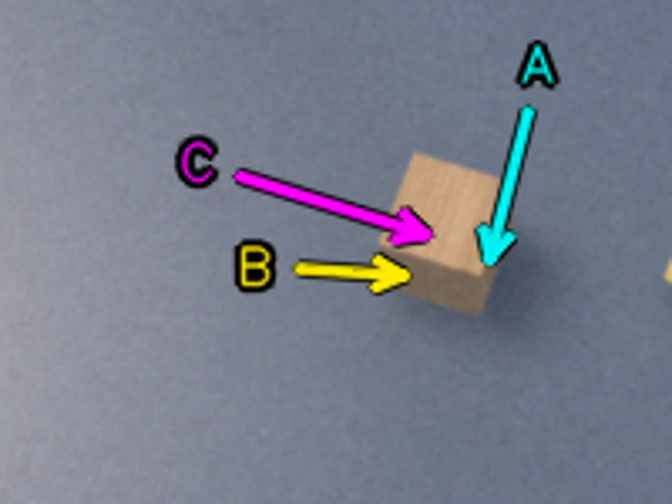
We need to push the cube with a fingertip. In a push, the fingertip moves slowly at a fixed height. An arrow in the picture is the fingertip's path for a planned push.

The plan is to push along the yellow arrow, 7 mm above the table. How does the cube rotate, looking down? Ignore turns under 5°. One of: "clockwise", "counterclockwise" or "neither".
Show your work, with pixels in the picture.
The push goes from (300, 268) to (403, 275).
In the picture, it goes mostly right.
The center of mass is at (447, 235). Projected to the push's height, it's at (447, 246).
The push's line passes below the center of mass.
Pushing right, below the center of mass, turns it counterclockwise.
Answer: counterclockwise
